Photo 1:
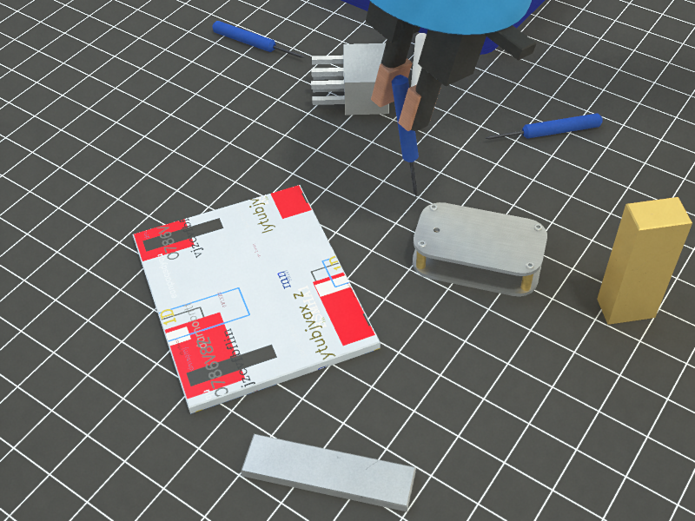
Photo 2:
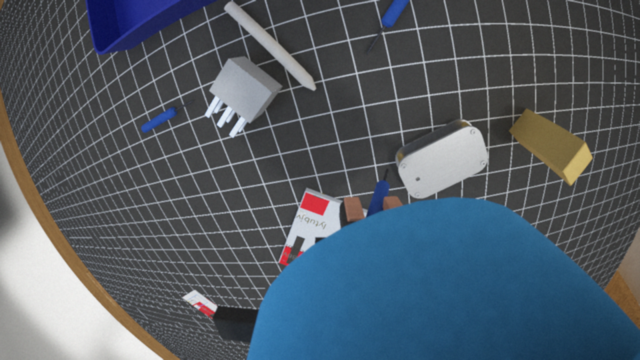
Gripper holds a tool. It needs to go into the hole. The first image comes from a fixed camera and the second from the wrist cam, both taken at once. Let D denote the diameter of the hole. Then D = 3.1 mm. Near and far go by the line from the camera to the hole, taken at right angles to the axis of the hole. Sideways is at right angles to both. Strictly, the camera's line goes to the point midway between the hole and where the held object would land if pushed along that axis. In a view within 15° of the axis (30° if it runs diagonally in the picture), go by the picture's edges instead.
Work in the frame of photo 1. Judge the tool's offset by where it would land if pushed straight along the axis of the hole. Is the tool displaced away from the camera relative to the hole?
Yes

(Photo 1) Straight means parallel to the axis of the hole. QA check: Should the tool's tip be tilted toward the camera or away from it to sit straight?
The tip should be tilted 8.6° away from the camera.

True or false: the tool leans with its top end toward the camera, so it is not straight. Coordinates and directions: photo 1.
False

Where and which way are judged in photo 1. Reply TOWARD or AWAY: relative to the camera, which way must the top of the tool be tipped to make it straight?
TOWARD

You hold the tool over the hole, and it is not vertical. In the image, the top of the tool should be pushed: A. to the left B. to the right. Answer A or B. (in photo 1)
B

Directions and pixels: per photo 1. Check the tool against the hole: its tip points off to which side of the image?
Right

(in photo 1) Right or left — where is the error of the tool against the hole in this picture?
Left
